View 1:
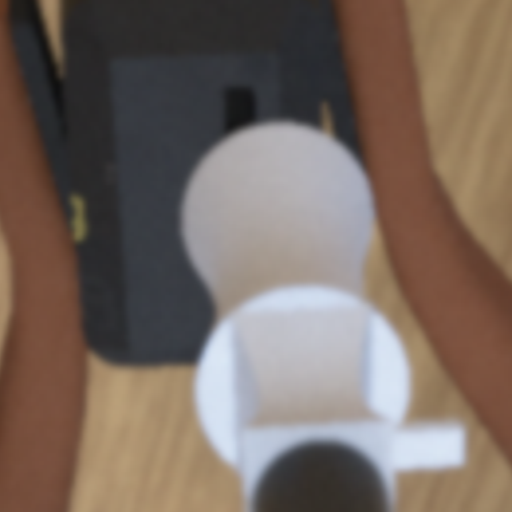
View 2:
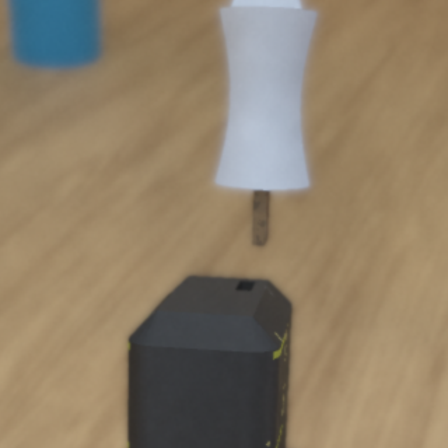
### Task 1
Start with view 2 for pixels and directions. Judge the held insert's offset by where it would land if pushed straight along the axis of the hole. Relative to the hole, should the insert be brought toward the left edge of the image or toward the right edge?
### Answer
It should be brought toward the left edge.

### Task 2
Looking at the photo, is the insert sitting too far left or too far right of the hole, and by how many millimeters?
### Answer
Too far right, 1 mm
